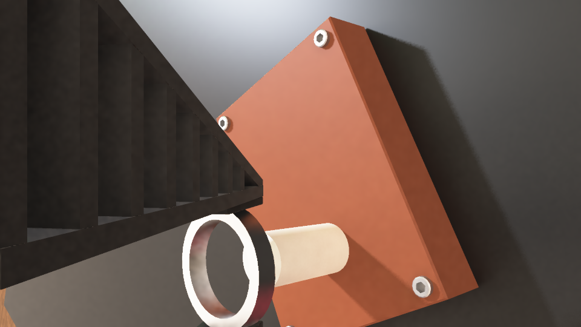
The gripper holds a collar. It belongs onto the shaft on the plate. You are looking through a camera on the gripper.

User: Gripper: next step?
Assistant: It's lined up and straight, so guide it straight on.
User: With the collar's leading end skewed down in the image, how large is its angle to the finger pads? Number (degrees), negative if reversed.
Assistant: 0
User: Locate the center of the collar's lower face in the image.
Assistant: (234, 265)
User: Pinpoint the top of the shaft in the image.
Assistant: (261, 260)
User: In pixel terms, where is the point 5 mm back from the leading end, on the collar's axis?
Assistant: (220, 268)
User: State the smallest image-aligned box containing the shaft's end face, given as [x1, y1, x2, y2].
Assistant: [242, 232, 281, 289]
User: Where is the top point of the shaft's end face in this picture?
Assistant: (256, 232)
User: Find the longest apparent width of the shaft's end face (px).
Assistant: 57 px
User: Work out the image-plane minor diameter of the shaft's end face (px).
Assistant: 37 px
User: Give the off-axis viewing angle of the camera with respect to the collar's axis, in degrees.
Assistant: 52 degrees
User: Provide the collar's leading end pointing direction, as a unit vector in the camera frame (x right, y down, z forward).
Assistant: [0.70, 0.00, 0.71]
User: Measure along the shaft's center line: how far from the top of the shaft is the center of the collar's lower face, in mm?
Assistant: 10.2 mm
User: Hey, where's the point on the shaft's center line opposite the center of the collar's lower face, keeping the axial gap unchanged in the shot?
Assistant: (234, 265)
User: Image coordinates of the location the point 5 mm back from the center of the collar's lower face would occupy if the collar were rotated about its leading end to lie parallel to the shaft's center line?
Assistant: (220, 268)
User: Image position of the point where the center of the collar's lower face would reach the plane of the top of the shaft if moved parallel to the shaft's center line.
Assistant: (261, 260)
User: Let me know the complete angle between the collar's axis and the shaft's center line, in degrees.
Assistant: 0 degrees
